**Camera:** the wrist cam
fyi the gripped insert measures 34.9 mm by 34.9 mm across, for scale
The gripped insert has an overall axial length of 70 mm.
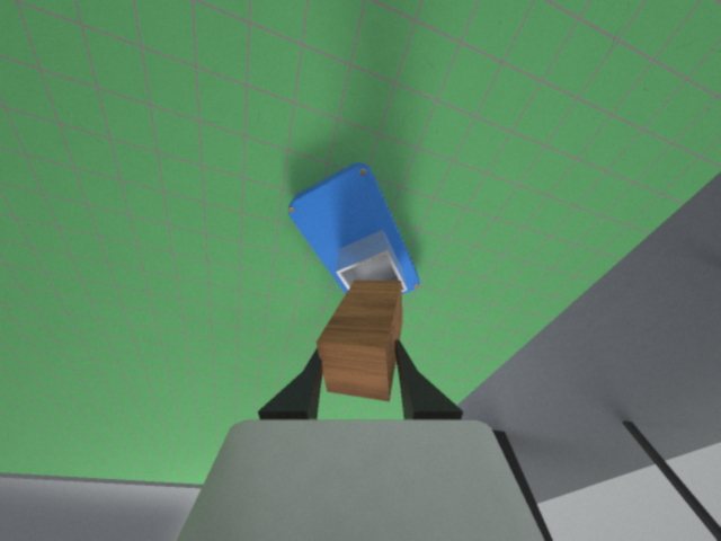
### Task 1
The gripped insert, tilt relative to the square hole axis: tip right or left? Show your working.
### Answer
Tip at (379, 300)
50 mm back along its center line: (362, 346)
If it were straight, that would be at (385, 359)
The difference has a component of 21.2 px left
At about 1.71 px/mm, that's 21.2 / 1.71 = 12.4 mm
Its rear end leans asin(12.4 / 50) = 14° that way, so its tip points right
Final answer: Right
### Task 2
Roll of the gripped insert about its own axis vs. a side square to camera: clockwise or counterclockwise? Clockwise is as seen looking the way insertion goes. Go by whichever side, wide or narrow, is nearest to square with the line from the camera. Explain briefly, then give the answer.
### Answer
Across its tip, its midline runs from (356, 299) to (402, 302)
Square to the camera, that would run from (357, 292) to (401, 309)
So it's rolled about 21° counterclockwise
Final answer: Counterclockwise
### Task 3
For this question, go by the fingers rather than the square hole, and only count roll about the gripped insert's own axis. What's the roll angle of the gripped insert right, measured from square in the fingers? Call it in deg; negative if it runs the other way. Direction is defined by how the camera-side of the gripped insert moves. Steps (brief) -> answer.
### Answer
Across its tip, its midline runs from (356, 299) to (402, 302)
Square in the fingers, that would run from (356, 297) to (402, 304)
So it's rolled about 6° left
Final answer: -6
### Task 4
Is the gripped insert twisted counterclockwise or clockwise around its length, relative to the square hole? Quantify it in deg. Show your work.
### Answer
Across its tip, its midline runs from (356, 299) to (402, 302)
Matched to the square hole, that would run from (358, 306) to (400, 295)
So it's rolled about 19° clockwise
Final answer: Clockwise, 19°
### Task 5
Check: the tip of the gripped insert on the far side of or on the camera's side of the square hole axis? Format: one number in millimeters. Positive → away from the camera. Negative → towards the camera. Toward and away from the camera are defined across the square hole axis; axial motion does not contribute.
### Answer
4.8
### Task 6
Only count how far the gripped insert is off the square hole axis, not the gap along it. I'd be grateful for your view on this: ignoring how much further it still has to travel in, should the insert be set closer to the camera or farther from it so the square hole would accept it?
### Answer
closer
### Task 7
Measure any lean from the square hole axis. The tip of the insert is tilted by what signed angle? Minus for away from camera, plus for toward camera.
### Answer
-13°
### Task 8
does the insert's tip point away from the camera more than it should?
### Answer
yes
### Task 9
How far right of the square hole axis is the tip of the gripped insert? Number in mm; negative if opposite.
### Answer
3.1
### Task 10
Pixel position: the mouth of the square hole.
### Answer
(372, 281)
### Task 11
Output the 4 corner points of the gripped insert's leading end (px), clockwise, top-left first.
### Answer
(354, 279), (401, 280), (402, 321), (359, 318)
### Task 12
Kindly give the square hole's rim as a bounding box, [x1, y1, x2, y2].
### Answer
[340, 254, 403, 304]
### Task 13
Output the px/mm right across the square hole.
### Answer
1.2
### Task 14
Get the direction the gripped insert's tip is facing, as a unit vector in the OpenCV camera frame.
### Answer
[0.25, -0.41, 0.88]
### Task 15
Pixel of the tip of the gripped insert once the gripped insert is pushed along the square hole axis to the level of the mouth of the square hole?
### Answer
(377, 285)
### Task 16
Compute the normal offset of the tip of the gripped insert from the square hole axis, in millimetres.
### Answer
5.7 mm
